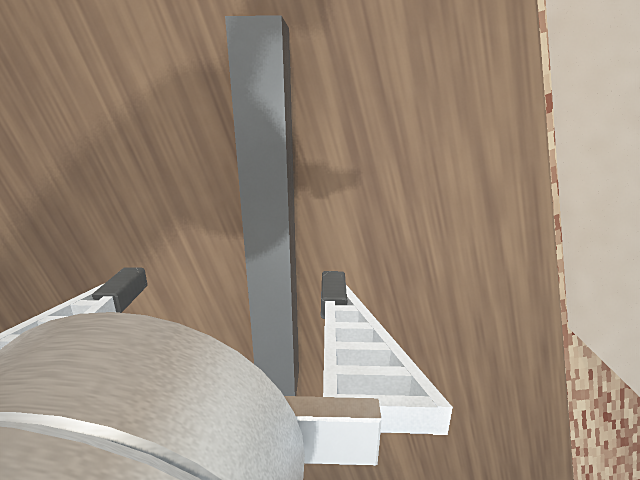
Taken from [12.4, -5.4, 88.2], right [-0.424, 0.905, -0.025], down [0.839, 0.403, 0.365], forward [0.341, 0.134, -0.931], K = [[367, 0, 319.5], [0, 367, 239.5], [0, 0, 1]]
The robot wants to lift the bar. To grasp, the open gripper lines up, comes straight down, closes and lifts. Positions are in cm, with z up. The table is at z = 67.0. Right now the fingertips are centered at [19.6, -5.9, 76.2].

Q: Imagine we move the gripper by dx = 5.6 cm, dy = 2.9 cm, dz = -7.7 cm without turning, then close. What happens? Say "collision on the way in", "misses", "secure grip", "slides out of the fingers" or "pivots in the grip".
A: secure grip

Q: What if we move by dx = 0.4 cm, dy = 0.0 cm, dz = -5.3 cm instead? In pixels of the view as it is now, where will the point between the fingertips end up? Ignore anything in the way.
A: [256, 236]

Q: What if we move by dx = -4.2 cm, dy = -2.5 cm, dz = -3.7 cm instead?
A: [233, 133]

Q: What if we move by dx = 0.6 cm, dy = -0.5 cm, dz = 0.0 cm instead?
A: [215, 286]

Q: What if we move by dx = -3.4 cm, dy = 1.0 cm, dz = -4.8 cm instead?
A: [304, 180]

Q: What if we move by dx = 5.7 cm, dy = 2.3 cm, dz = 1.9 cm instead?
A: [227, 445]

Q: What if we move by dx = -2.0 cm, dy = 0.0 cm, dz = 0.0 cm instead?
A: [253, 232]
